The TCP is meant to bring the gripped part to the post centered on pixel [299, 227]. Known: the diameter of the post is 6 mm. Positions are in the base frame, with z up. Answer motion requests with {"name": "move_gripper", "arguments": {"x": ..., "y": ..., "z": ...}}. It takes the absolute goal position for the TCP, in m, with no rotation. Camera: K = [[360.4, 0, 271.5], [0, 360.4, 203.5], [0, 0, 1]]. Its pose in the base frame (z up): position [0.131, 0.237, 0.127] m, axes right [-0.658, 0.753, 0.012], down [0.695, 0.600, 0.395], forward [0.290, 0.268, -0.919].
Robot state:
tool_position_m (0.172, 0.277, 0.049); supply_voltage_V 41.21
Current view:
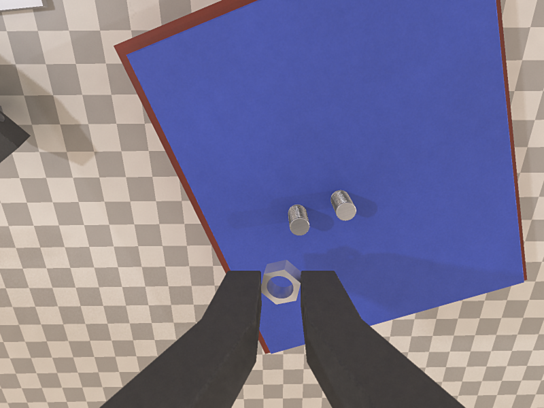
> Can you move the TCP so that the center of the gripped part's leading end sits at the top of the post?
{"name": "move_gripper", "arguments": {"x": 0.162, "y": 0.275, "z": 0.037}}
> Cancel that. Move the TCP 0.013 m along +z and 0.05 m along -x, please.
{"name": "move_gripper", "arguments": {"x": 0.122, "y": 0.277, "z": 0.062}}
